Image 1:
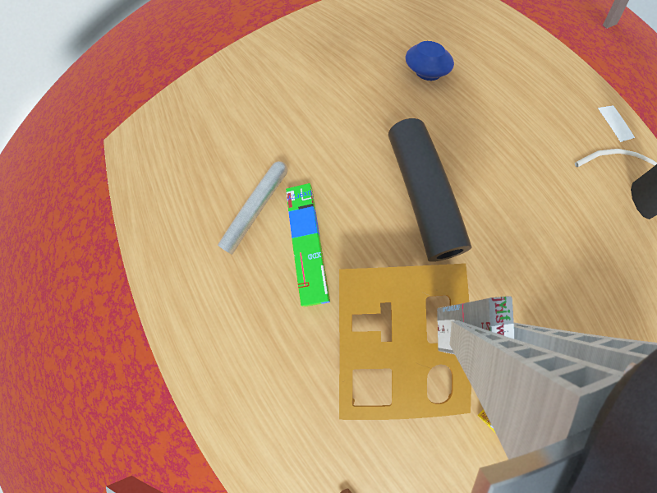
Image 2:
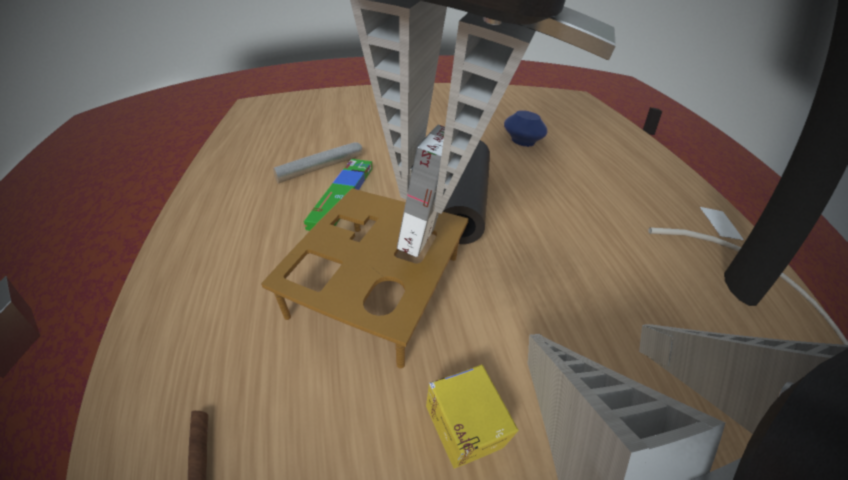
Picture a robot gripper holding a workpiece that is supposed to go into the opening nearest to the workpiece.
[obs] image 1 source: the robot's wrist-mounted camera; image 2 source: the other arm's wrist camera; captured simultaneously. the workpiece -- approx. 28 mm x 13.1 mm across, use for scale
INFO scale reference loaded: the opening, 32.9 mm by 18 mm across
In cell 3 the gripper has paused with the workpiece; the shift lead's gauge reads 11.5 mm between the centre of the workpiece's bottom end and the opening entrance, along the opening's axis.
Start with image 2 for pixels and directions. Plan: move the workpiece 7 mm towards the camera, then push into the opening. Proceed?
Not yet. That move goes the wrong way. Swing the workpiece's rear end 8 deg left and 4 deg away from the camera, pivoting on its tip. Shift the workpiece 7 mm away from the camera. Then slide it straight in.
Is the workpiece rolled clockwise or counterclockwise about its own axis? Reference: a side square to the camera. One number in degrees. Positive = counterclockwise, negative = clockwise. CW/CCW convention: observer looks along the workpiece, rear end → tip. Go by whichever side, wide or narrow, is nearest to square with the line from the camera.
-13
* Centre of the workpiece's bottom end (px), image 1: (446, 329)
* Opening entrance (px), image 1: (439, 319)
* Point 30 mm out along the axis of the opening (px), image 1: (449, 317)
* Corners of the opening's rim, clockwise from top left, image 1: (425, 296), (450, 294), (452, 342), (427, 343)
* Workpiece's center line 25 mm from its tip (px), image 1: (463, 329)
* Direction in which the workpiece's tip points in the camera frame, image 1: [0.00, 0.27, 0.96]
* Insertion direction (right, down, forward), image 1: [0.16, 0.28, 0.95]
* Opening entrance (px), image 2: (416, 243)
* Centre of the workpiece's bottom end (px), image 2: (416, 237)
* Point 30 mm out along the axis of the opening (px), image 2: (417, 203)
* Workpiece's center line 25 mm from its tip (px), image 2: (424, 205)
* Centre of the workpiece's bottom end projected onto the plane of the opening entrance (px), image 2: (415, 251)
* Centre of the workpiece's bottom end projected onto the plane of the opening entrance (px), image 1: (443, 329)
